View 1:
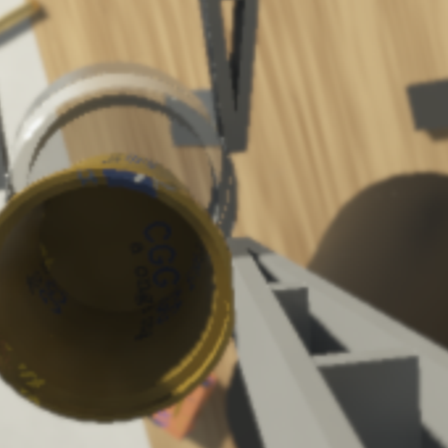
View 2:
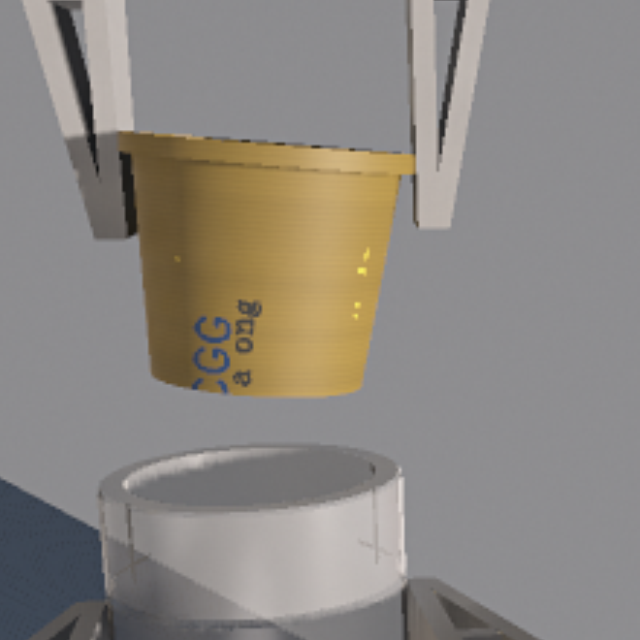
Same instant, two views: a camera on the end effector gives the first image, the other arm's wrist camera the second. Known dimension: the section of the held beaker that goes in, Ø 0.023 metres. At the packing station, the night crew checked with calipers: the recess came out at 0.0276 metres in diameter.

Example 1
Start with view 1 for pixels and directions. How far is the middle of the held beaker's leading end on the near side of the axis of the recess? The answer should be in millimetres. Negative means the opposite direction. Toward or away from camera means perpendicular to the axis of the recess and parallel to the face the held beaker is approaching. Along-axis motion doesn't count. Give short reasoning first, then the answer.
View 1: leading end at (118, 235), recess at (123, 201)
View 2: leading end at (257, 378), recess at (250, 474)
Let g be the gap along the axis, d the offset away from view 1's camera, and s the offset to the right in view 1
s ≈ -1.3 mm
In view 1 it looks 4.5 mm out along the axis: 0.26 g + 0.97 d + 0.01 s = 4.5
In view 2 it looks 10.5 mm out along the axis: 0.97 g + 0.23 d = 10.5
Solving: g = 10.4 mm, d = 1.9 mm
So: -1.9
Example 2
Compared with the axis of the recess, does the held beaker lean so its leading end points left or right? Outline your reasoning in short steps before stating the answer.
Leading end at (118, 235)
20 mm back along its center line: (106, 284)
If it were straight, that would be at (125, 281)
The difference has a component of 18.3 px left
At about 8.35 px/mm, that's 18.3 / 8.35 = 2.2 mm
Its back end leans asin(2.2 / 20) = 6° that way, so its leading end points right
So: Right
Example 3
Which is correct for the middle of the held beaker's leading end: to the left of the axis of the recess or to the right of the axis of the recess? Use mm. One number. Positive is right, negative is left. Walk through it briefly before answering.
Leading end at (118, 235), recess at (123, 201)
Gap along the axis ≈ 10.4 mm
Pushed straight in, it lands at (115, 215)
Its miss has a component of 9.5 px left
Scale that way ≈ 7.05 px/mm
Offset = 9.5 / 7.05 = 1.3 mm
So: -1.3
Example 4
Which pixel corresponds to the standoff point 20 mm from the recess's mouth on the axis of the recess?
(129, 240)
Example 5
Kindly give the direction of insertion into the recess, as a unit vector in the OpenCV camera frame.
[-0.15, -0.20, 0.97]
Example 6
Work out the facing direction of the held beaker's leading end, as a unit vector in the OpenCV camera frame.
[-0.04, -0.22, 0.98]
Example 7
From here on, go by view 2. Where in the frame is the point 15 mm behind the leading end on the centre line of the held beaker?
(264, 240)
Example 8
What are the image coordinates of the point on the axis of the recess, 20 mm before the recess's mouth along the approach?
(239, 293)
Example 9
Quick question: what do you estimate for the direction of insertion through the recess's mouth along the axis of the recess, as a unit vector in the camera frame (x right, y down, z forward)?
[0.03, 0.97, 0.24]
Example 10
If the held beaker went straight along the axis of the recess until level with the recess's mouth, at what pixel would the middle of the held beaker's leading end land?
(262, 470)
